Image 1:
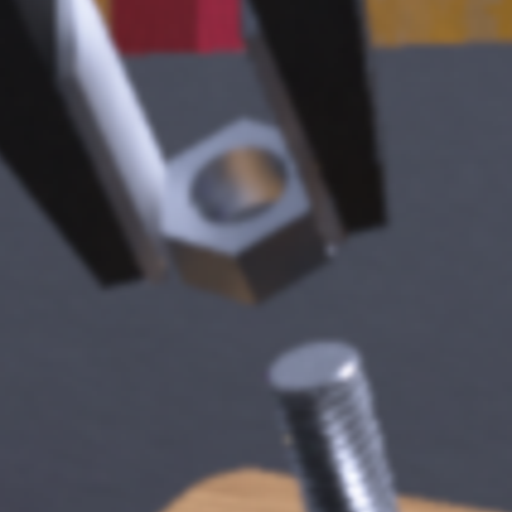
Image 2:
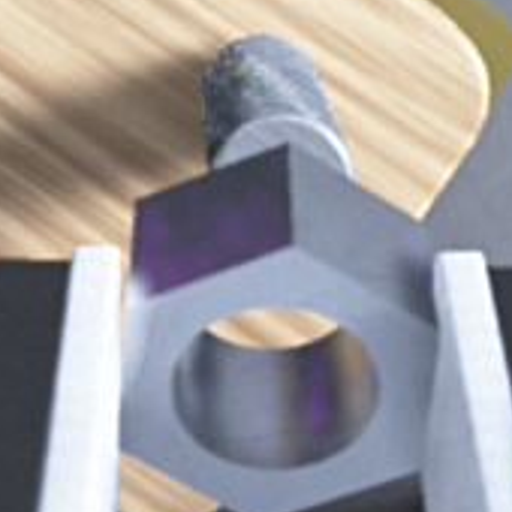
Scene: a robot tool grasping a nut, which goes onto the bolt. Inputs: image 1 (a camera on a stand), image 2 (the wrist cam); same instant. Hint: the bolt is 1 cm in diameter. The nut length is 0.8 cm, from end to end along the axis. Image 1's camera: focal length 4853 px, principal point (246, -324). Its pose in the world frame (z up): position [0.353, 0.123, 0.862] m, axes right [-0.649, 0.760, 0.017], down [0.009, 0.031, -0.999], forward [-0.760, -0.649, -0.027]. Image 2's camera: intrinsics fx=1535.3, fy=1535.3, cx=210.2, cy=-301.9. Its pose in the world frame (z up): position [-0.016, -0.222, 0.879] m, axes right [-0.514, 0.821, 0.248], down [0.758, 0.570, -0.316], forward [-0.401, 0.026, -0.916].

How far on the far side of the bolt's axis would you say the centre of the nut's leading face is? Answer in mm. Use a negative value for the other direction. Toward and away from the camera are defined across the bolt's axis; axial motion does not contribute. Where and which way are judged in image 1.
0

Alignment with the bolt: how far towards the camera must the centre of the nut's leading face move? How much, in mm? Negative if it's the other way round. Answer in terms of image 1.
0

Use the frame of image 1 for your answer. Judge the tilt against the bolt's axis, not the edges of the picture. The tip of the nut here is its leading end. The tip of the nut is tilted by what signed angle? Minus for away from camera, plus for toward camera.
-20°

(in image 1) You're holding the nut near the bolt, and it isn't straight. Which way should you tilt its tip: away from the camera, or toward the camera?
toward

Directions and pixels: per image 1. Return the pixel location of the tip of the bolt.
(312, 365)

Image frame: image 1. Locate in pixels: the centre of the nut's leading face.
(261, 240)

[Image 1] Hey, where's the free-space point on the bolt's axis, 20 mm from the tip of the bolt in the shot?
(266, 195)

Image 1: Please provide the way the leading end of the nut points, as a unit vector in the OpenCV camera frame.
[0.28, 0.73, 0.63]

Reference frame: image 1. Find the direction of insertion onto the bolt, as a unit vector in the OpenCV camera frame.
[0.24, 0.91, 0.32]

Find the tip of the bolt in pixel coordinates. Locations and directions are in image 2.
(282, 188)

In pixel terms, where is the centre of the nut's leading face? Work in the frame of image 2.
(271, 273)

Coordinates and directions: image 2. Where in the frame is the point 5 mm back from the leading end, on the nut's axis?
(273, 340)

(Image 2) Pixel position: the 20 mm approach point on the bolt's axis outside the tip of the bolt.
(309, 311)

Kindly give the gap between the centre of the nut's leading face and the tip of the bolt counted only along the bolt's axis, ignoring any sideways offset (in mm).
15 mm

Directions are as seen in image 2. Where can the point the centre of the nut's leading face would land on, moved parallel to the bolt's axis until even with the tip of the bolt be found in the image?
(256, 186)

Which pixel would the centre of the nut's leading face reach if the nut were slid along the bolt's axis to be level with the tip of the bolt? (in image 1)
(296, 367)
